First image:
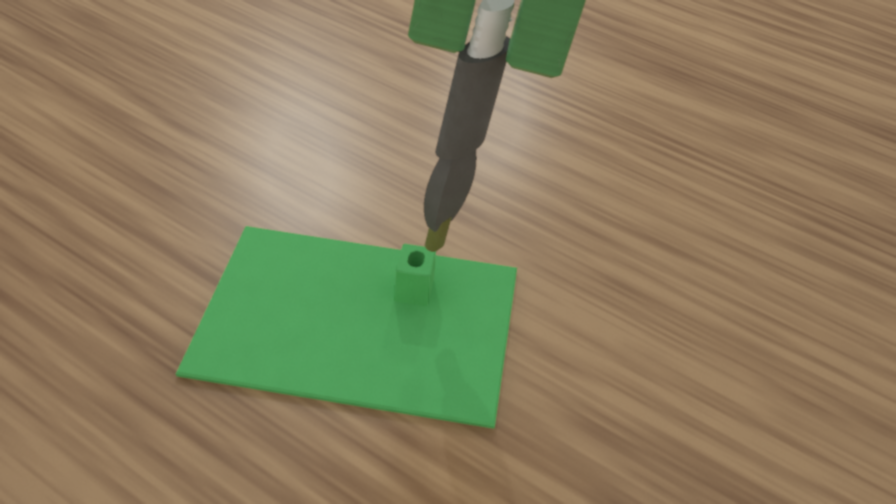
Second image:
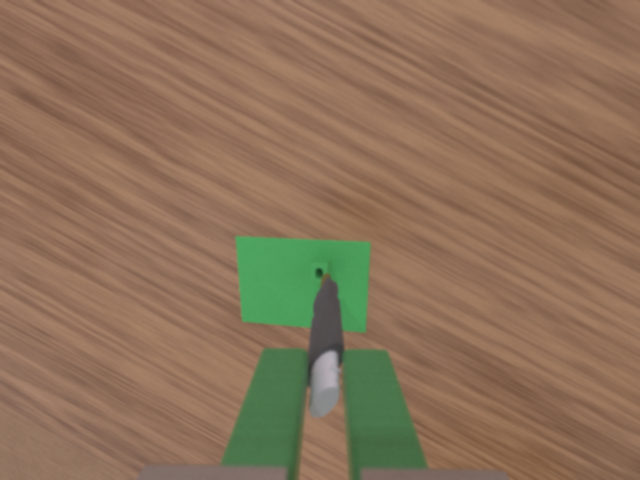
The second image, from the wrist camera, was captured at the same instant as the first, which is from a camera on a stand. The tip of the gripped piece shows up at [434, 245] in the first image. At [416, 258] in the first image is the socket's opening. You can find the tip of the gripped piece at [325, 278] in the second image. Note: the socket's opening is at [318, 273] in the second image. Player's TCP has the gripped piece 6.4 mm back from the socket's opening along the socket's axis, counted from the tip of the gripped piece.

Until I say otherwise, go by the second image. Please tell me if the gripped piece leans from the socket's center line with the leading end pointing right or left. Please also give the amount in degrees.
left, 7.1 deg
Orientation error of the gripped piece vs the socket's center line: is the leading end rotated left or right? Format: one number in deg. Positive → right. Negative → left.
-7.1
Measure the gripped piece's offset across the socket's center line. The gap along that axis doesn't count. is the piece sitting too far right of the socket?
yes
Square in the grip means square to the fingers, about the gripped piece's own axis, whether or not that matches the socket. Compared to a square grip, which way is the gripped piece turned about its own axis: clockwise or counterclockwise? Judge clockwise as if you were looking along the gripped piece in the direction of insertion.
clockwise
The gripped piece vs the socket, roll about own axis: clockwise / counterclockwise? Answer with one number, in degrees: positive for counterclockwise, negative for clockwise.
-31.5
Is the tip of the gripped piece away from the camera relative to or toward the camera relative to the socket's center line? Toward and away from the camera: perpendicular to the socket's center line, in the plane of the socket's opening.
toward
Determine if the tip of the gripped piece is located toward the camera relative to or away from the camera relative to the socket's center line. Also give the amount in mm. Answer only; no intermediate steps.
toward, 2 mm
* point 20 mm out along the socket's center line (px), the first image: [419, 206]
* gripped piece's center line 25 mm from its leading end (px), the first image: [451, 179]
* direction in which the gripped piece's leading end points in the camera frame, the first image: [-0.19, 0.70, 0.68]
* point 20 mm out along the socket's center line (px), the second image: [312, 287]
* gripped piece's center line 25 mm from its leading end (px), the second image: [325, 299]
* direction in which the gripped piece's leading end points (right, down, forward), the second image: [0.01, -0.25, 0.97]
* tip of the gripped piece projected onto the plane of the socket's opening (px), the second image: [327, 273]
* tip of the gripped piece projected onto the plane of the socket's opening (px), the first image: [433, 261]
